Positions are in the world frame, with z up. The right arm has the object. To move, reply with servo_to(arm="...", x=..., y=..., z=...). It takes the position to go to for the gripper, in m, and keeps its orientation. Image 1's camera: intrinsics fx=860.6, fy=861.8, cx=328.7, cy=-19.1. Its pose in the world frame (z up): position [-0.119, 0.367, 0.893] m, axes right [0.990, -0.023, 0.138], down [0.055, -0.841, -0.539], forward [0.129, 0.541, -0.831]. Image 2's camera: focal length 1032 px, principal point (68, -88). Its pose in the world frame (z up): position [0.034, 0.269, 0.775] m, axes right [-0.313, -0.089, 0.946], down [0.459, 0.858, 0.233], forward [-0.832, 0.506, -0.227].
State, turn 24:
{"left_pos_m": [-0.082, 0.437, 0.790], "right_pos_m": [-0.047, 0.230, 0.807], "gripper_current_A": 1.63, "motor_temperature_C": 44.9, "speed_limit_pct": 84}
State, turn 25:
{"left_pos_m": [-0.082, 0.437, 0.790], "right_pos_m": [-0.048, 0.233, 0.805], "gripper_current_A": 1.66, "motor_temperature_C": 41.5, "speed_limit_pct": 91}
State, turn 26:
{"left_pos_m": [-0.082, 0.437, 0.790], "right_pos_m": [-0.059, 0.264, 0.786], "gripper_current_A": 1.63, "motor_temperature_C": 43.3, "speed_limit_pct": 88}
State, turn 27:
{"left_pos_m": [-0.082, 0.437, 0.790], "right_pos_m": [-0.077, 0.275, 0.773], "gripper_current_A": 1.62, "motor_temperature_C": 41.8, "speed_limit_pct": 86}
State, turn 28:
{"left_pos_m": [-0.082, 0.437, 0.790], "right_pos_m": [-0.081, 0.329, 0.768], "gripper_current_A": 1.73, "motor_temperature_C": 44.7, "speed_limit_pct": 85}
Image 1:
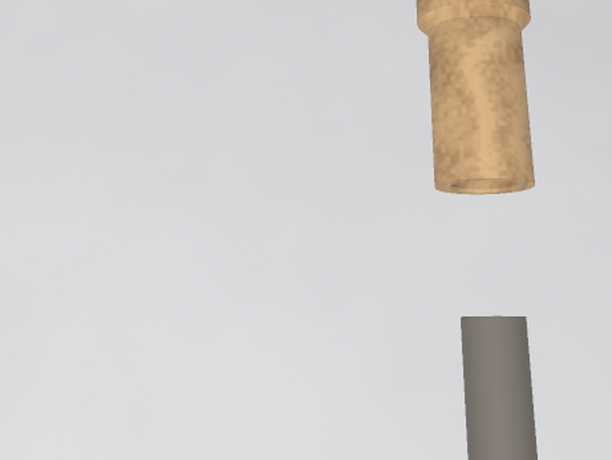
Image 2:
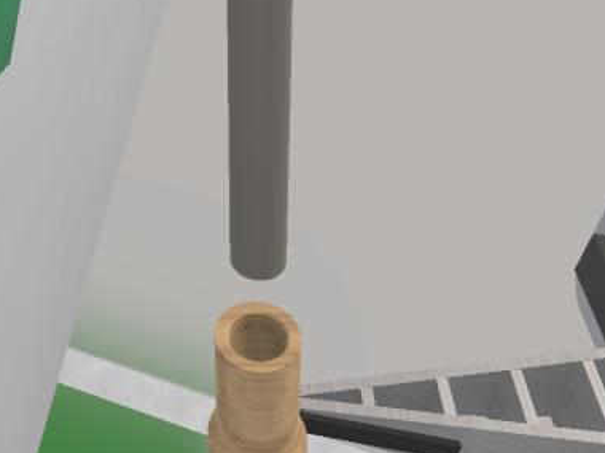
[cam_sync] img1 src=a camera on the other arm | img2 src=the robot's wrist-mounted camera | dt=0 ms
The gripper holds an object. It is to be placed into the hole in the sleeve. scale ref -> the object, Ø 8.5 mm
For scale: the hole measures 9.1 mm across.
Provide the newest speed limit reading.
85%
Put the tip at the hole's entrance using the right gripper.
servo_to(arm="right", x=-0.081, y=0.345, z=0.771)
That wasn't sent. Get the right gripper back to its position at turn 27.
servo_to(arm="right", x=-0.077, y=0.275, z=0.773)
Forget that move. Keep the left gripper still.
servo_to(arm="left", x=-0.082, y=0.437, z=0.790)
